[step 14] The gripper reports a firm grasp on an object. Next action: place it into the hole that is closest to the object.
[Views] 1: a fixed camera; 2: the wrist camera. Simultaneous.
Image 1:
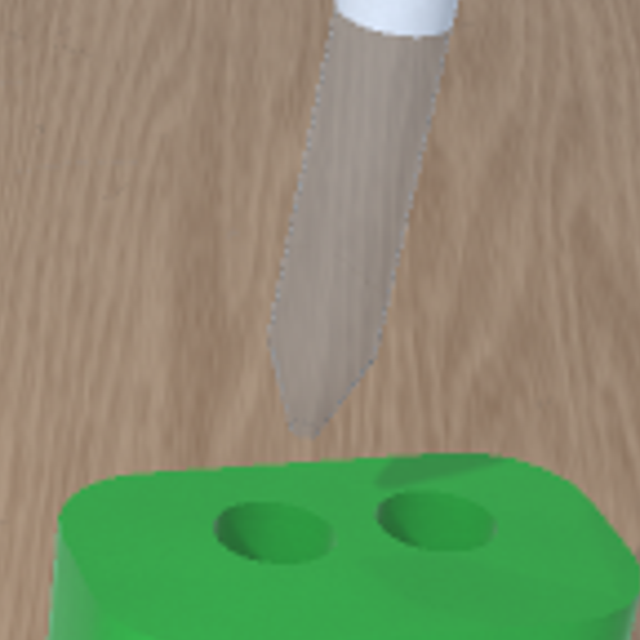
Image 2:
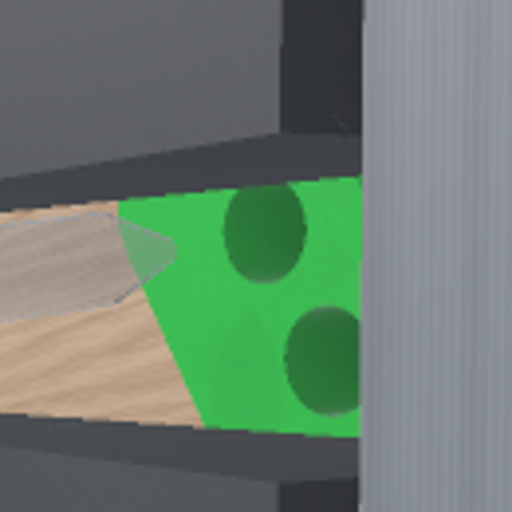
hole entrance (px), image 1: (274, 532)
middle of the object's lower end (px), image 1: (303, 431)
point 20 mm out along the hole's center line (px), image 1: (299, 350)
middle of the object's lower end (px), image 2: (169, 250)
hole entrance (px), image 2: (263, 230)
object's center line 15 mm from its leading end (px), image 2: (61, 265)
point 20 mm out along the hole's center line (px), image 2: (125, 237)
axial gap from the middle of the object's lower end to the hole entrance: 1.2 cm
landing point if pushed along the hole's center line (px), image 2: (253, 246)
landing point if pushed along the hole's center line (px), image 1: (287, 543)

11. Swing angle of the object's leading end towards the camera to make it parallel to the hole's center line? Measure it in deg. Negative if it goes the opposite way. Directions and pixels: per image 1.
1

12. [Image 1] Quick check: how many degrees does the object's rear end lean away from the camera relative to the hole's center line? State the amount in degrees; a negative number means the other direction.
-1

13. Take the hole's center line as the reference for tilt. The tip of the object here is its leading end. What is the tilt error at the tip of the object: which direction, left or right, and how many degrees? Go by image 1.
Left, 4°

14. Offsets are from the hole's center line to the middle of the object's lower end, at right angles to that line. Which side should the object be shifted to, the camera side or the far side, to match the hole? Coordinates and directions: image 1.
The far side, 2 mm.

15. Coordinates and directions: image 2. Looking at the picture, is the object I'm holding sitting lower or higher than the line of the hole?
lower

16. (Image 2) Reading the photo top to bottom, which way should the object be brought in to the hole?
Toward the top

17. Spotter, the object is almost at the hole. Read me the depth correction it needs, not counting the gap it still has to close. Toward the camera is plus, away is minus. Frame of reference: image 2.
+2 mm

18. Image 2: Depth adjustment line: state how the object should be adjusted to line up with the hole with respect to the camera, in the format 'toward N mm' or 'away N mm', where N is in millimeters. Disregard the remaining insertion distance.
toward 2 mm

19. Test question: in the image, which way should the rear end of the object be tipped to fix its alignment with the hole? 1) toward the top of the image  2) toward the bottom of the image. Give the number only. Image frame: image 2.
1

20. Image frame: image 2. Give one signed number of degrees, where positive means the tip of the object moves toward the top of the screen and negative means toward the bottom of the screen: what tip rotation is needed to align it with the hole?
-4
